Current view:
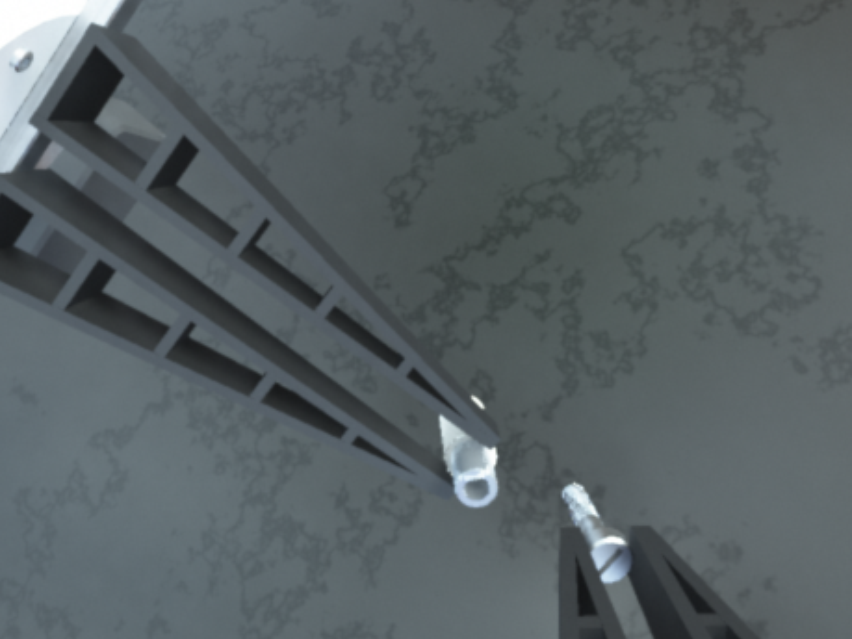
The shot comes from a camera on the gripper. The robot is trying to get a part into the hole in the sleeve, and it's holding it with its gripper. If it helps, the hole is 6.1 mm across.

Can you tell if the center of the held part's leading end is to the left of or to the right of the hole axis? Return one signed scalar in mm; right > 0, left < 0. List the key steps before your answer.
Tip at (573, 493), hole at (476, 489)
Gap along the axis ≈ 8.4 mm
Pushed straight in, it lands at (565, 476)
Its miss has a component of 88.3 px right
Scale that way ≈ 4.38 px/mm
Offset = 88.3 / 4.38 = 20.2 mm
So: 20.2
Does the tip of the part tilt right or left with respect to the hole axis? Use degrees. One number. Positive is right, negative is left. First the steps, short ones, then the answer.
Tip at (573, 493)
20 mm back along its center line: (599, 543)
If it were straight, that would be at (595, 543)
The difference has a component of 3.8 px right
At about 5.24 px/mm, that's 3.8 / 5.24 = 0.7 mm
Its tail end leans asin(0.7 / 20) = 2° that way, so its tip points left
So: -2
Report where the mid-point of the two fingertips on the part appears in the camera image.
(603, 550)
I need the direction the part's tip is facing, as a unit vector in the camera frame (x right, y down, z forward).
[-0.08, -0.27, 0.96]
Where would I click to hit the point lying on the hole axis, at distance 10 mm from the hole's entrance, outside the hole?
(480, 511)
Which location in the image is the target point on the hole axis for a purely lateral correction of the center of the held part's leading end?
(480, 507)
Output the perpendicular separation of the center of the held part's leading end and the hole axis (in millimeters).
20.5
